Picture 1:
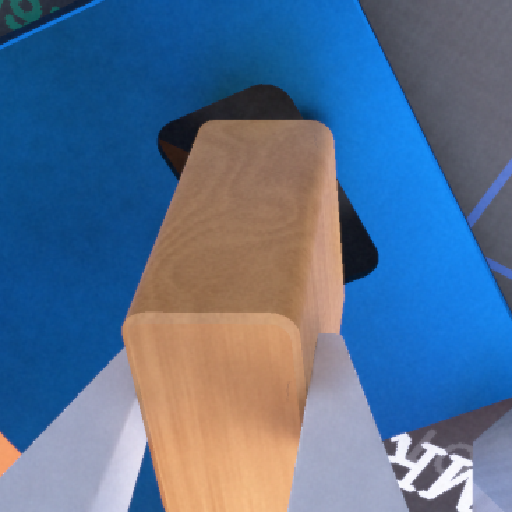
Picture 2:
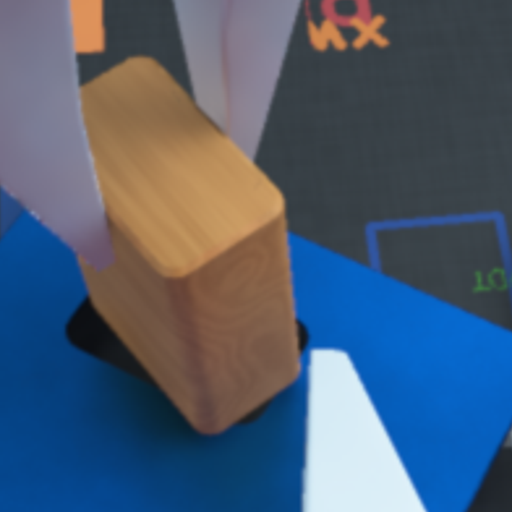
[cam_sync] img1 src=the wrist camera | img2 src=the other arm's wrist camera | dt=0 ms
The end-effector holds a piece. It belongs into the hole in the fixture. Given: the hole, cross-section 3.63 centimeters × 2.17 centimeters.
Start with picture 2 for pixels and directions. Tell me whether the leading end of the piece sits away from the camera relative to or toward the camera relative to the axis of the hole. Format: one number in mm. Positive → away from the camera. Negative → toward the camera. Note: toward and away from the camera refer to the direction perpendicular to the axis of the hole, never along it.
-1.4
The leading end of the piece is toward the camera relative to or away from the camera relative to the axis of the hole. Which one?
toward
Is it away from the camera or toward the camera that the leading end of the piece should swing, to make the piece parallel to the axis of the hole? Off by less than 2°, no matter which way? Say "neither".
neither
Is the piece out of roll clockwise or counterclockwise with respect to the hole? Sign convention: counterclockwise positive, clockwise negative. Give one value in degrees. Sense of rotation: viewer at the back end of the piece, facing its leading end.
-23
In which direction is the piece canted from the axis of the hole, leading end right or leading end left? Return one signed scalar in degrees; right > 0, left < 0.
2
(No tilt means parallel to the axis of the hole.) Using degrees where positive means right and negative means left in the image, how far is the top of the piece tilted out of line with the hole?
-2°
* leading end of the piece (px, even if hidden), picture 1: (275, 218)
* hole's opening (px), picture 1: (272, 203)
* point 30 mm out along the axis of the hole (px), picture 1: (251, 325)
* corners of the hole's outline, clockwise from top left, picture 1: (145, 132), (278, 74), (388, 268), (268, 313)
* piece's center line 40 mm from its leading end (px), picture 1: (234, 395)
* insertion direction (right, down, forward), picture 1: [-0.03, -0.62, 0.78]
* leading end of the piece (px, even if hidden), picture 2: (194, 334)
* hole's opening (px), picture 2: (187, 333)
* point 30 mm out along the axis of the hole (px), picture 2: (169, 223)
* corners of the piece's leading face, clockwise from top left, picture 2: (92, 297), (182, 239), (300, 373), (208, 437)
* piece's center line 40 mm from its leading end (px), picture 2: (162, 186)
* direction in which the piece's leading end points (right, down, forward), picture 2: [0.02, 0.49, 0.87]
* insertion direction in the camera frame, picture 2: [-0.01, 0.51, 0.86]
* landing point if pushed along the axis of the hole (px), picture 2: (195, 339)
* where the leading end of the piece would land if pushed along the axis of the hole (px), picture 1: (276, 213)
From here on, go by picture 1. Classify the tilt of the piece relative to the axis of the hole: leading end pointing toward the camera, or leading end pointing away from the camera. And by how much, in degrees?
toward, 1°
